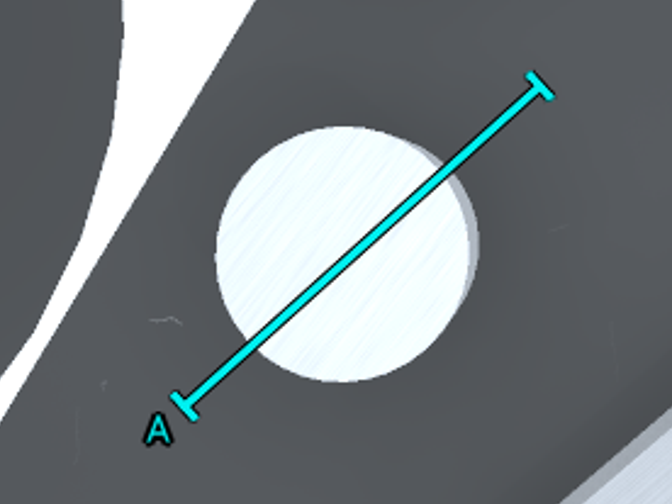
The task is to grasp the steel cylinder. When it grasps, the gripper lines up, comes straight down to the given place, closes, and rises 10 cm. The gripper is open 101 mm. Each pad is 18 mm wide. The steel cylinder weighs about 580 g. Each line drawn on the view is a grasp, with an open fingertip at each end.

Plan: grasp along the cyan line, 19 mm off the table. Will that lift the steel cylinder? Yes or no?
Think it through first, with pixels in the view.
Open fingertips: [184, 406] and [539, 86]
Way in: clear.
The fingers overlap it by 18 mm from their tips.
Width at the pads: 49 mm
Once gripped, the pads press on it head-on.
Weight: about 580 g
Center of mass: [356, 248], 1 mm horizontally from the middle of where it's gripped
The pads can hold that.
Answer: Yes
